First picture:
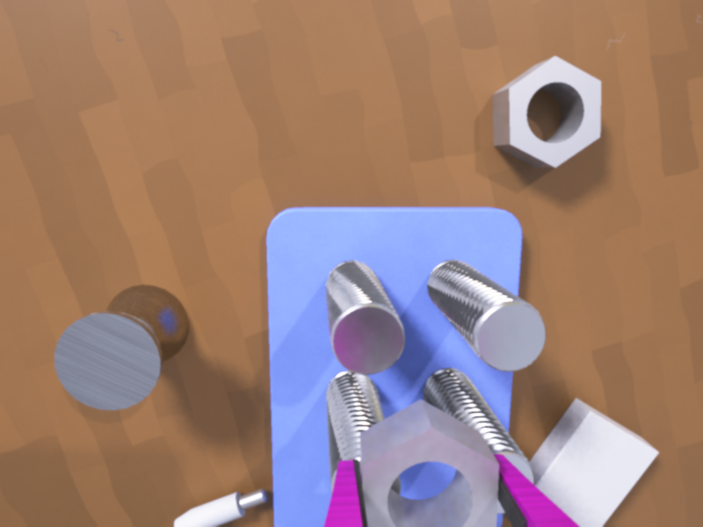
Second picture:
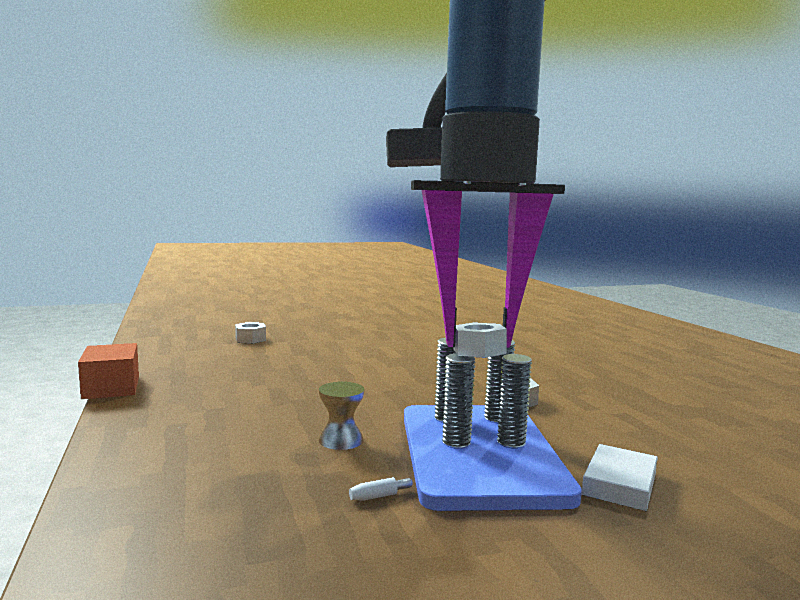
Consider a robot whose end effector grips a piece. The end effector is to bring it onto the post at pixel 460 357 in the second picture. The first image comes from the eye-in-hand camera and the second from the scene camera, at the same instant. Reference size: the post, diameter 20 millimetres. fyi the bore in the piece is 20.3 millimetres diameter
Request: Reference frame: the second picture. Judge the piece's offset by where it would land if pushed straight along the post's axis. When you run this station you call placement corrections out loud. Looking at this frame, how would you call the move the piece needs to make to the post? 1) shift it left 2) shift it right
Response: 1
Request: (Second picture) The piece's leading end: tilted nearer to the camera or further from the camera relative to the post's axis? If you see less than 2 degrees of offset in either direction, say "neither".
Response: nearer
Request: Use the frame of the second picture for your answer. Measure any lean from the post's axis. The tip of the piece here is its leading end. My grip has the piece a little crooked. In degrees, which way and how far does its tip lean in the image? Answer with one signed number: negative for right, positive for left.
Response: -3.4°
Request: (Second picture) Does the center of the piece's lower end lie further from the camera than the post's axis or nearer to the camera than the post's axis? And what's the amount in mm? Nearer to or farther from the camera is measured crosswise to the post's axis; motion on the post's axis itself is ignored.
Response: 11 mm further
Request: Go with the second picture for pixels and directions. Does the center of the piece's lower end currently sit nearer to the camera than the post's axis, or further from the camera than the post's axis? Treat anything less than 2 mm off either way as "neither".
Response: further
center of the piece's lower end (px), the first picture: [419, 464]
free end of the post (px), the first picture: [366, 489]
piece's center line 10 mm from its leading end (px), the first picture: [425, 485]
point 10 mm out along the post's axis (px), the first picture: [370, 514]
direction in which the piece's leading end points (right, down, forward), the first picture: [-0.02, -0.13, 0.99]
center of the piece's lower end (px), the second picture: [479, 351]
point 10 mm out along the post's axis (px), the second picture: [461, 342]
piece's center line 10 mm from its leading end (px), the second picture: [479, 337]
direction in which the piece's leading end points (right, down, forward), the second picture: [0.02, 0.99, 0.13]
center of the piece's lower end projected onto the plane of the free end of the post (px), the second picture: [479, 354]
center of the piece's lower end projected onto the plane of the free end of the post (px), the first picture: [418, 461]
